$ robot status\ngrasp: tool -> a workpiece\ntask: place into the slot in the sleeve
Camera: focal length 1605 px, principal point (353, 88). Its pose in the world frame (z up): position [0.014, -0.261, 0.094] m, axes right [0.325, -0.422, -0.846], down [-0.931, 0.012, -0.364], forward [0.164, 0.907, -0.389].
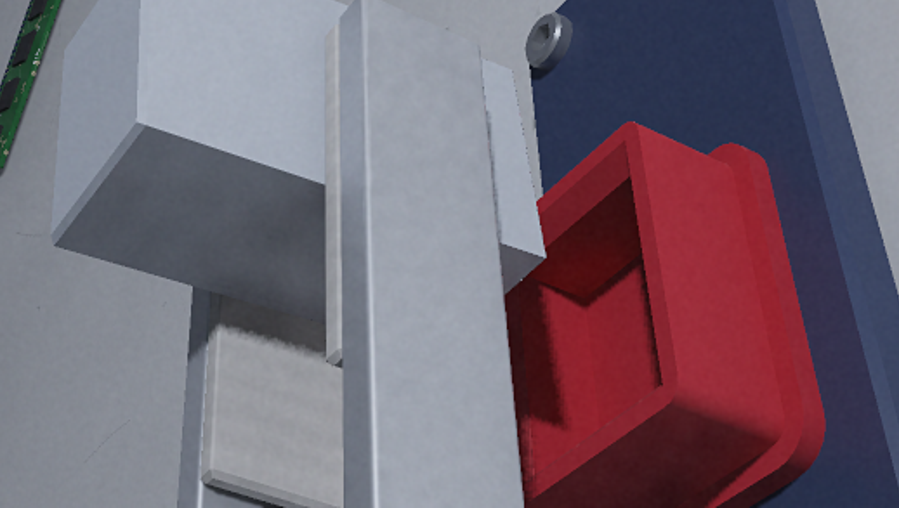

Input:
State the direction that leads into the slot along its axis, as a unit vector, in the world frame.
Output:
[0.00, 0.00, -1.00]
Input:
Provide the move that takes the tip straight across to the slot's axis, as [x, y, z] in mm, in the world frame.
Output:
[-6.0, -5.0, 0.0]
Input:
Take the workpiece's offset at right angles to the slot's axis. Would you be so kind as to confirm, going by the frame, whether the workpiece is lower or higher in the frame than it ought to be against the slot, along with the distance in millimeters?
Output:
Higher, 5.5 mm
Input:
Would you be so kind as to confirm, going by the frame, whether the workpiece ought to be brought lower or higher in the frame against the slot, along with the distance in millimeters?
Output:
Lower, 5.5 mm
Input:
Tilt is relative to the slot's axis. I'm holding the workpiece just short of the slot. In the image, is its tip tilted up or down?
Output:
Up
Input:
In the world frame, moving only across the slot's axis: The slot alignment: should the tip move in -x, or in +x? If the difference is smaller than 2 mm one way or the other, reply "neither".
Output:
-x
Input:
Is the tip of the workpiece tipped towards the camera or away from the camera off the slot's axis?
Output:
Away
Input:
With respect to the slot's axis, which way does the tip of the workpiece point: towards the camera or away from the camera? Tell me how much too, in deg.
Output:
Away, 2°
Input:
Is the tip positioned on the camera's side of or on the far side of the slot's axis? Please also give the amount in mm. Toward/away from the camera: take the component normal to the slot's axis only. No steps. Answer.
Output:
Far side, 5.6 mm
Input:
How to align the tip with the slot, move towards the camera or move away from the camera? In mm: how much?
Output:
Towards, 5.6 mm
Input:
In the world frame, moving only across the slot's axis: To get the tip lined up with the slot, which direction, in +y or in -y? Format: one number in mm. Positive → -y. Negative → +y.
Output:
+5.0
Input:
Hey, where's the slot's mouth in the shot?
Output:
(566, 316)
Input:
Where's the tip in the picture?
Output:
(479, 212)
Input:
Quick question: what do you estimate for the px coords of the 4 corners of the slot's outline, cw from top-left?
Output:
(501, 265), (613, 168), (644, 376), (516, 468)
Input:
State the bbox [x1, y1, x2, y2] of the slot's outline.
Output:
[501, 168, 644, 468]
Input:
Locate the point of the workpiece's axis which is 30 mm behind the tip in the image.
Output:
(166, 106)
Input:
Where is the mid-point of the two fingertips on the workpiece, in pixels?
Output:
(333, 116)
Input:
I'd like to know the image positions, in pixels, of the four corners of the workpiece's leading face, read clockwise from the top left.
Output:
(513, 79), (546, 257), (443, 349), (421, 173)
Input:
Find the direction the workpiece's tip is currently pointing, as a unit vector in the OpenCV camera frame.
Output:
[0.85, 0.31, 0.43]
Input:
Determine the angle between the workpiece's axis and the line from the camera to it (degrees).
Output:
59°
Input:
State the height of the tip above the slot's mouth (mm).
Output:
8.4 mm
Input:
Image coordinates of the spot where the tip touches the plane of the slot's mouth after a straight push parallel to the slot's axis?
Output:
(556, 244)
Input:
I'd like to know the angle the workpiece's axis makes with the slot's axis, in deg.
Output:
4°
